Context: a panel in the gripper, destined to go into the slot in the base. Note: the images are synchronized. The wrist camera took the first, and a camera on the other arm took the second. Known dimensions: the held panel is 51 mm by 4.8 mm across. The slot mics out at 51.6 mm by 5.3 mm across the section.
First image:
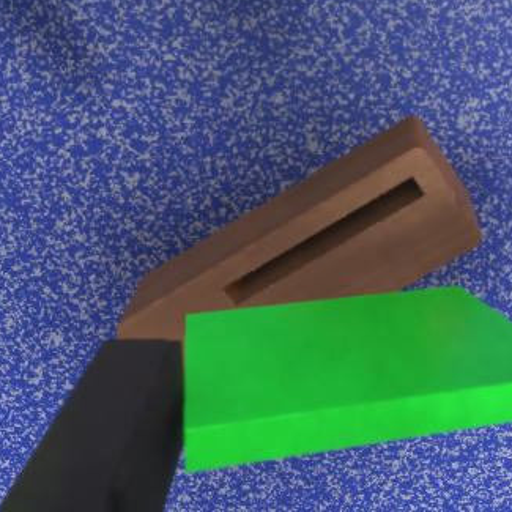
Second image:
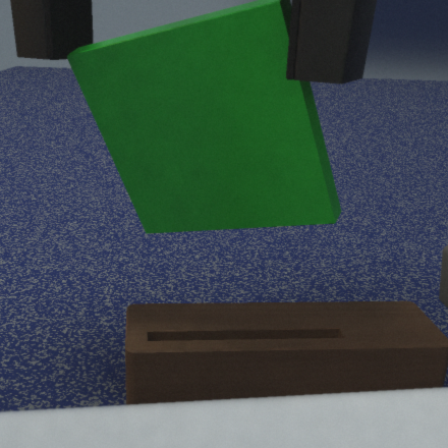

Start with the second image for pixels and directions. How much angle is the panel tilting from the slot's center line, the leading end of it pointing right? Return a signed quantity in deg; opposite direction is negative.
20
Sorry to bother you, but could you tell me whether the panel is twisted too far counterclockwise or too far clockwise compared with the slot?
Clockwise
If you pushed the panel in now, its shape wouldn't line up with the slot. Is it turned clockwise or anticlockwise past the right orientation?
It's turned clockwise past it.
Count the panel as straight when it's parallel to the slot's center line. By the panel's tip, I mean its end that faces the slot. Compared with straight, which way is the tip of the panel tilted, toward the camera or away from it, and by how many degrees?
Away from the camera, 12°
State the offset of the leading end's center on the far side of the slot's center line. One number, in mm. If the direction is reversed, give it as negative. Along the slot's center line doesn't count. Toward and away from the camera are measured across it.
-1.8
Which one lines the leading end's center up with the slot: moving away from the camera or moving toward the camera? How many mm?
away, 1.8 mm
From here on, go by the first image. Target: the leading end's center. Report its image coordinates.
(328, 312)
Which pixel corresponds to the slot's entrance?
(321, 243)
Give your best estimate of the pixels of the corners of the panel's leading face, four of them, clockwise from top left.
(185, 314), (458, 285), (459, 310), (186, 342)
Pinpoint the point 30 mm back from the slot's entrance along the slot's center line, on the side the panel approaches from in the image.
(312, 326)
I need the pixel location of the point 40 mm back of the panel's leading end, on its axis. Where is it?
(384, 397)
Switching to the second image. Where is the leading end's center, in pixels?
(236, 224)
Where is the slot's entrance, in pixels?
(246, 334)
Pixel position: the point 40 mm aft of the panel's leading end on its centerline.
(178, 61)
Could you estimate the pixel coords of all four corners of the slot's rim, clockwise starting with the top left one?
(147, 330), (339, 328), (345, 337), (147, 340)
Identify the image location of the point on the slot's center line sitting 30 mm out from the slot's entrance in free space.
(253, 224)
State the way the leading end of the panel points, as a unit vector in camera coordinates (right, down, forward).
[0.32, 0.78, 0.54]
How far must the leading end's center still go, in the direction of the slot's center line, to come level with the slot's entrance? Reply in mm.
30.4 mm
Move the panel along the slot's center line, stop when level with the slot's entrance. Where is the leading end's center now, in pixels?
(230, 336)
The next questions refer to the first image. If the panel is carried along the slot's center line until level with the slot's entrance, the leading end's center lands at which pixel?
(335, 230)
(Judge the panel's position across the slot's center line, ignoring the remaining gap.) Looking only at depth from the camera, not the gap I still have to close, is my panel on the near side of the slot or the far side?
It's on the near side.
